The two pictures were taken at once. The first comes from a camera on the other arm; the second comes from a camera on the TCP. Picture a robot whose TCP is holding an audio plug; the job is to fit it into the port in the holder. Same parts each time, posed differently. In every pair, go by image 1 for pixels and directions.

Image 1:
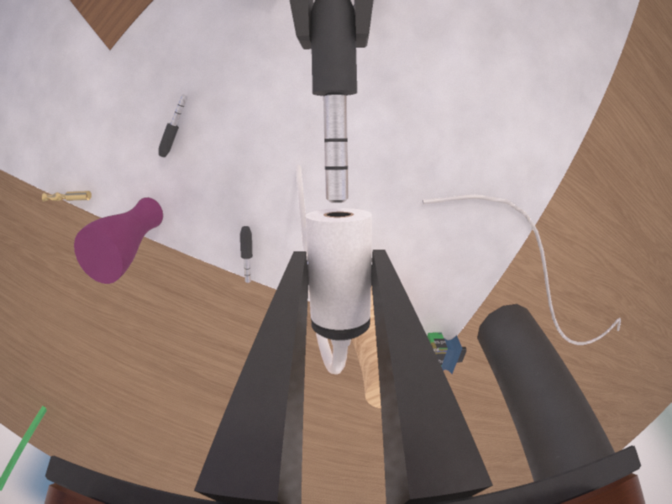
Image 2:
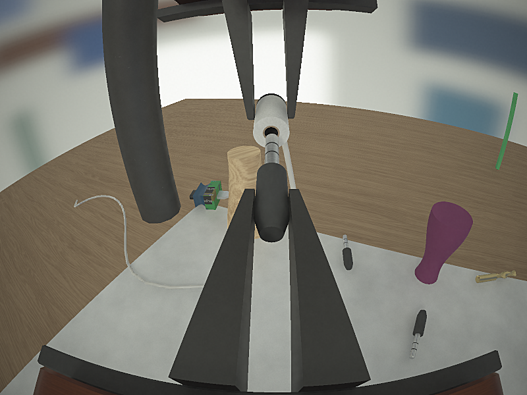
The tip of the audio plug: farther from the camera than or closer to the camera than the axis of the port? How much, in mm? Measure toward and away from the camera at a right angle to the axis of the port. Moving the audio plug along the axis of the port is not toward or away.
1.1 mm farther
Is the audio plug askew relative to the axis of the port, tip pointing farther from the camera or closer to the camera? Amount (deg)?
0 degrees
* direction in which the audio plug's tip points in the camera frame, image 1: [0.02, 0.95, 0.31]

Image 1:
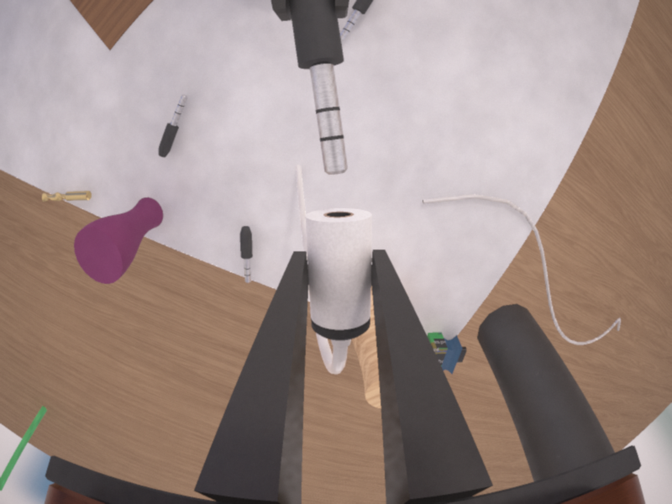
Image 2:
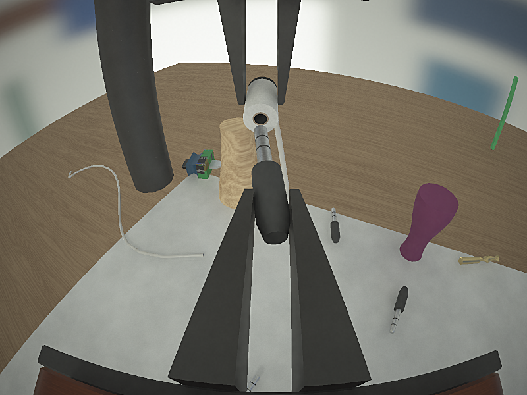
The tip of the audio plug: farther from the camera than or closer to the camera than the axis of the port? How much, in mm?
1.4 mm closer
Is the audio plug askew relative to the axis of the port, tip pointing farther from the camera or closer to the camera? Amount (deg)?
1 degree farther
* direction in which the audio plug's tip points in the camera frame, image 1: [0.13, 0.94, 0.32]

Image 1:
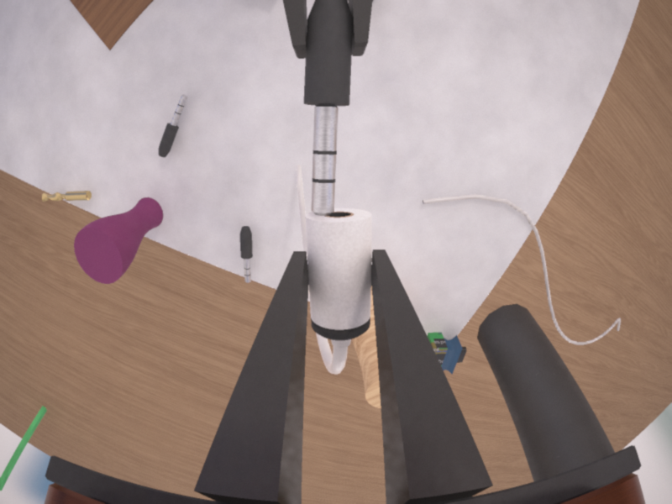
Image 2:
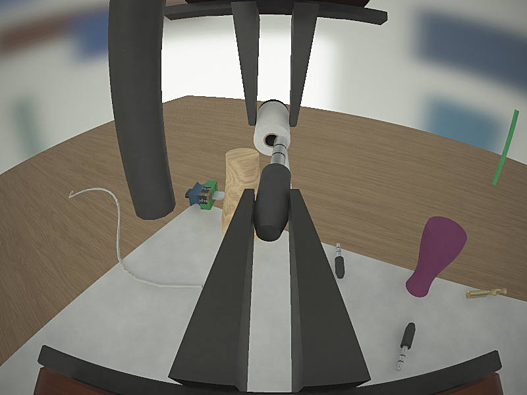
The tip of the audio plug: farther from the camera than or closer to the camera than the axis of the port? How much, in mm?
0.1 mm closer
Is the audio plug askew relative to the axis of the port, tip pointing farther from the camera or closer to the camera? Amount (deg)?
1 degree farther
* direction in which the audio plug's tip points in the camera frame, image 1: [-0.04, 0.94, 0.33]
